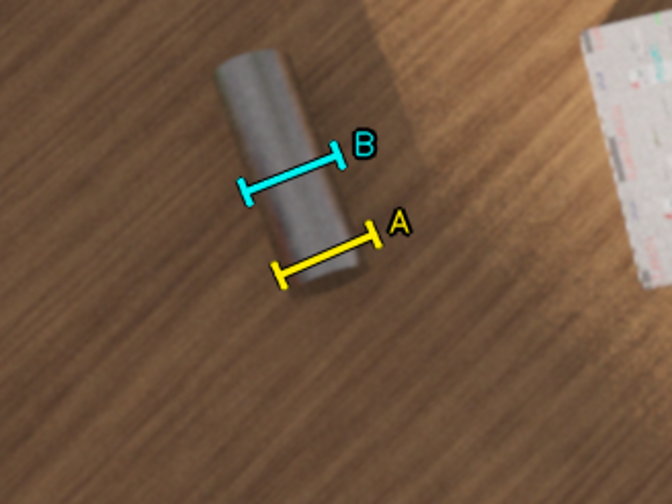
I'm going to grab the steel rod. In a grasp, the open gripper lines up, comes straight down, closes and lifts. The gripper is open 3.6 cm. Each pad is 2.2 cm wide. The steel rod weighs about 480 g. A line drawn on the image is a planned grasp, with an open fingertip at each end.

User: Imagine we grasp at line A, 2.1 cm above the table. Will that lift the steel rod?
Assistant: No.
